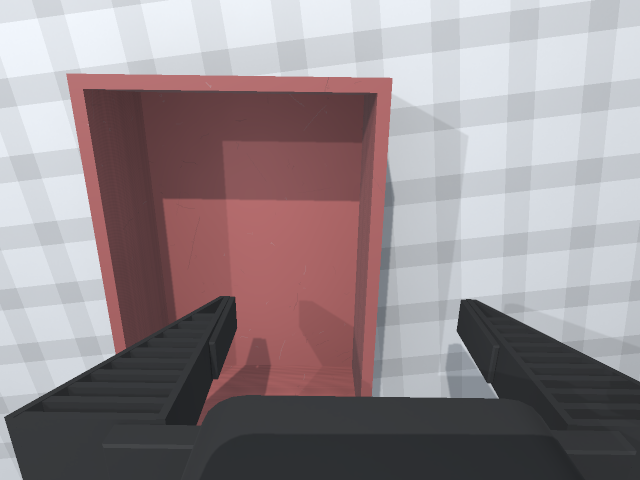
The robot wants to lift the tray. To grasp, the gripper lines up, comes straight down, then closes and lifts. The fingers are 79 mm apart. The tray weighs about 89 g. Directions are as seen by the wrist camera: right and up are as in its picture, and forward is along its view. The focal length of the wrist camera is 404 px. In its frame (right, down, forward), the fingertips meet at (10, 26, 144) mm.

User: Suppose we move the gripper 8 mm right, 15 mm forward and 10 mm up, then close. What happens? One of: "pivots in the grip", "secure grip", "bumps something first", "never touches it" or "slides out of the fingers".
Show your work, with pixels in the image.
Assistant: Open fingertips: (264, 280) and (464, 282)
Their height above the table: 17 mm
Way in: clear.
The fingers overlap it by 24 mm from their tips.
Width at the pads: 3 mm
Once gripped, the pads press on it head-on.
Weight: about 89 g
Center of mass: (253, 254), 44 mm horizontally from the middle of where it's gripped
The pads can hold that.
Answer: secure grip
